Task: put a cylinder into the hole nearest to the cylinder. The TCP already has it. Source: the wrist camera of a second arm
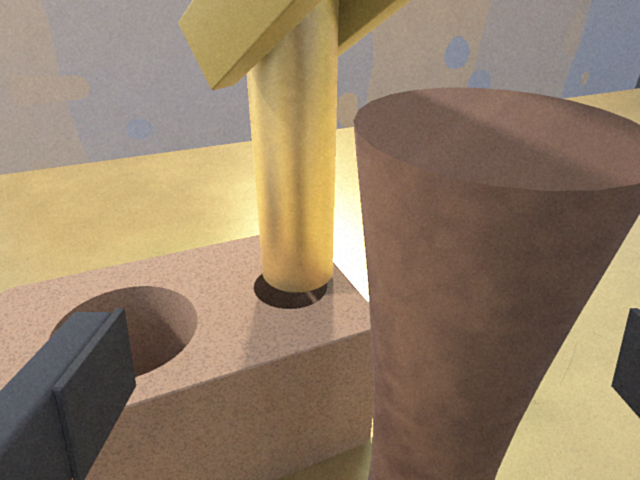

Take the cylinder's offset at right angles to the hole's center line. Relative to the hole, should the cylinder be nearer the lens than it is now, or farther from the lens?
Nearer
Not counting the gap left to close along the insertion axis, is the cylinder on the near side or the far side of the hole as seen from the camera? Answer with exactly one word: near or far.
far
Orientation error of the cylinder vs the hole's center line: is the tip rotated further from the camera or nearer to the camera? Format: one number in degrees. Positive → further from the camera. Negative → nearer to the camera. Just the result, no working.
2.1
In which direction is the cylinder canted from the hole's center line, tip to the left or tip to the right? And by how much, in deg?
Right, 0.9°
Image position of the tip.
(298, 274)
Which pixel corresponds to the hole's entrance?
(290, 285)
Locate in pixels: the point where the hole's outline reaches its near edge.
(290, 309)
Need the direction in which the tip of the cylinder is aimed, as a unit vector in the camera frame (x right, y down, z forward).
[0.00, 0.83, 0.56]
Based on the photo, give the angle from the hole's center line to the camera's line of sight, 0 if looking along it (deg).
53.3°
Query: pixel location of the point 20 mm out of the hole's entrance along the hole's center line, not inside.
(289, 232)
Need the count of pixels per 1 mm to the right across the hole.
3.1
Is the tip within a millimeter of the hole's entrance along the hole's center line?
Yes
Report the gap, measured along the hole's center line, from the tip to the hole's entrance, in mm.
0.5 mm
